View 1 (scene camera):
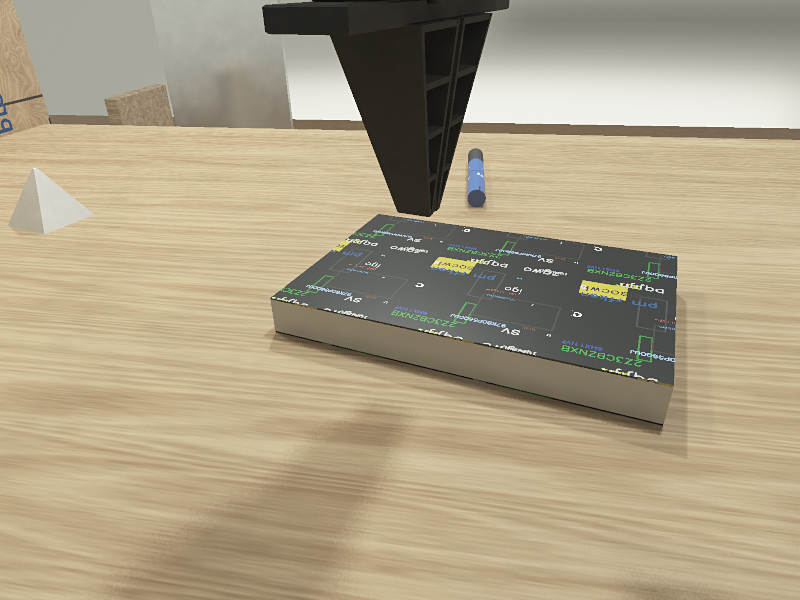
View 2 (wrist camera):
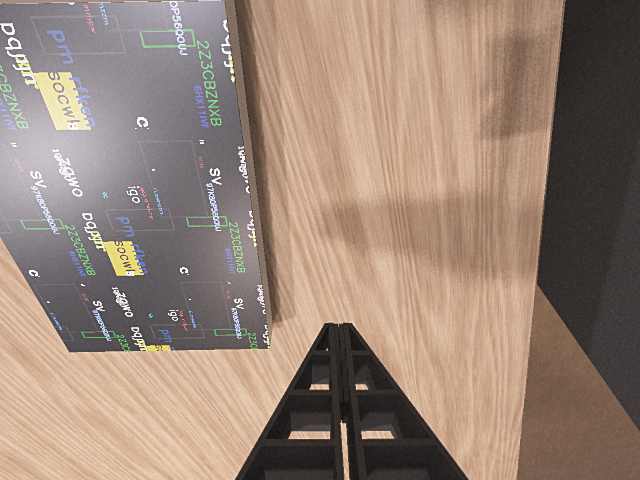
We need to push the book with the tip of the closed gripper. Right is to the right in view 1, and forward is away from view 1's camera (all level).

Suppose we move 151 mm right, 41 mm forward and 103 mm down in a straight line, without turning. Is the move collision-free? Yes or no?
No
